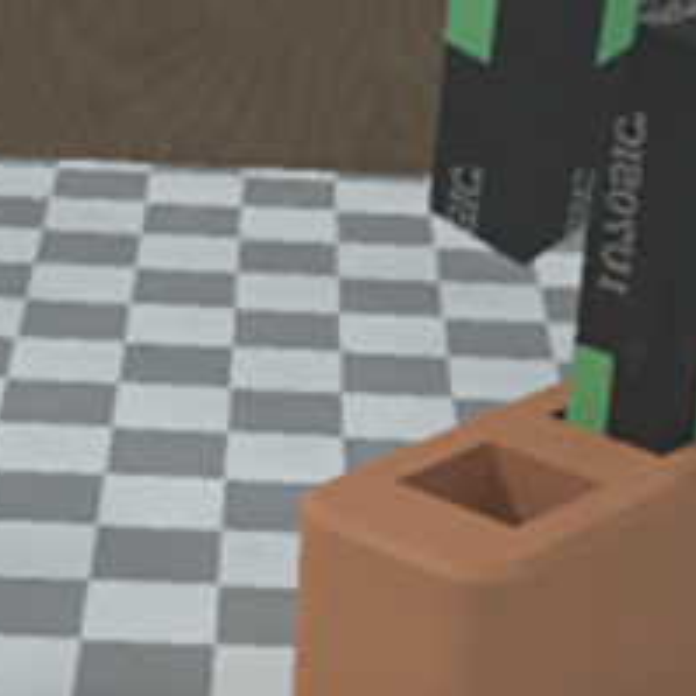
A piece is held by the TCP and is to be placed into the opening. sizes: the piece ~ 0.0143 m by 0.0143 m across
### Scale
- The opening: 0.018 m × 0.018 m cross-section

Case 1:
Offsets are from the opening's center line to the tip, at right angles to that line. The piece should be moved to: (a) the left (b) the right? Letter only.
b
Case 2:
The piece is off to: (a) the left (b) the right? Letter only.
a
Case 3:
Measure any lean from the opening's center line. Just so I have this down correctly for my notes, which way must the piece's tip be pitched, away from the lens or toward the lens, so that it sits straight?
Toward
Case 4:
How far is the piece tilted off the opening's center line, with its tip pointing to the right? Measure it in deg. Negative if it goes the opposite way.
-2
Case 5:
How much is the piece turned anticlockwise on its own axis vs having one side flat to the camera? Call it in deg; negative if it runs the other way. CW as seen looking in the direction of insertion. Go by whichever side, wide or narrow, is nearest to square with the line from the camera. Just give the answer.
-35
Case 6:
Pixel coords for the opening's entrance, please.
[501, 482]
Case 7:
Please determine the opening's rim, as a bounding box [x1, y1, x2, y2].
[394, 440, 607, 528]
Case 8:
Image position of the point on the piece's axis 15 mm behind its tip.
[530, 104]
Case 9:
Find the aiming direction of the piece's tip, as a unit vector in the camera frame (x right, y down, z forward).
[-0.06, 0.65, 0.75]
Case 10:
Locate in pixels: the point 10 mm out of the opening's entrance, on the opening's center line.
[508, 404]
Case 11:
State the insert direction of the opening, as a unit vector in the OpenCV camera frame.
[-0.05, 0.85, 0.52]
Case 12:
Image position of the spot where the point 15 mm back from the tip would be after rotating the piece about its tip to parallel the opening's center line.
[526, 86]
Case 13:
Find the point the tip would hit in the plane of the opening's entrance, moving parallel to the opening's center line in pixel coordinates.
[492, 470]
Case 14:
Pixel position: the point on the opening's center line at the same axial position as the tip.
[524, 227]
